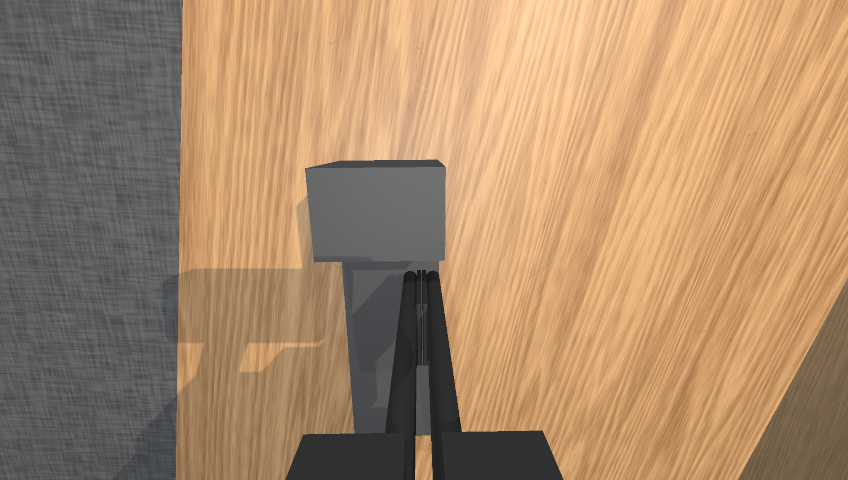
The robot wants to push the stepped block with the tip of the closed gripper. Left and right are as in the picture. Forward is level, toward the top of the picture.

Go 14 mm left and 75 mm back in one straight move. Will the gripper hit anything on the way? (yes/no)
no
